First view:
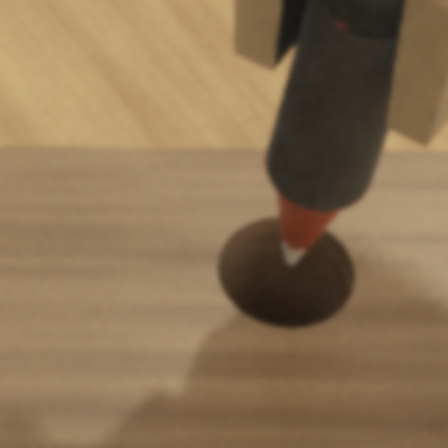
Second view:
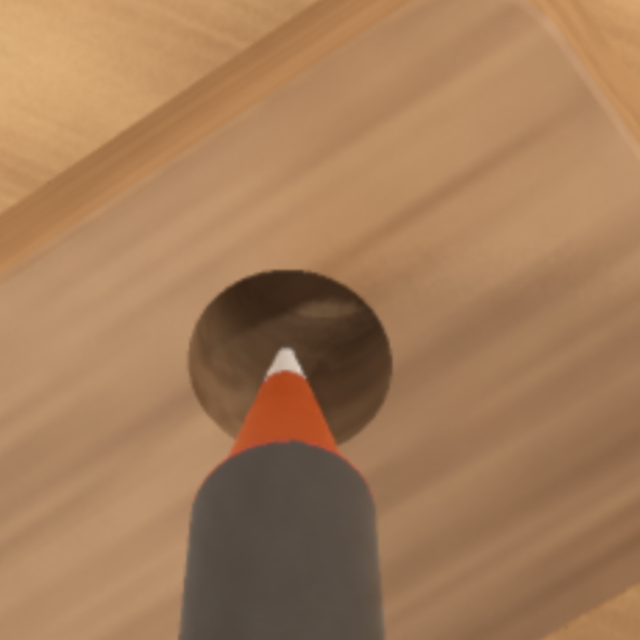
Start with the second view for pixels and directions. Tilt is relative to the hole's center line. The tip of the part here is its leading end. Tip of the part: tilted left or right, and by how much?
Left by 7°
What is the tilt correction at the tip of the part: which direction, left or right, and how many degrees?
Right, 7°
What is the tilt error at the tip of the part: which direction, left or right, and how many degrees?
Left, 7°
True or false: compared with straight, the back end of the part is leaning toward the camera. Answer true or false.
false
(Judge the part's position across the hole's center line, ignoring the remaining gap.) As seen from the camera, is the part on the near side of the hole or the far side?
near
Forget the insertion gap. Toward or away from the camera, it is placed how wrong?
Too much toward the camera
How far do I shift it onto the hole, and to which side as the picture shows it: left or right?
1 mm to the right
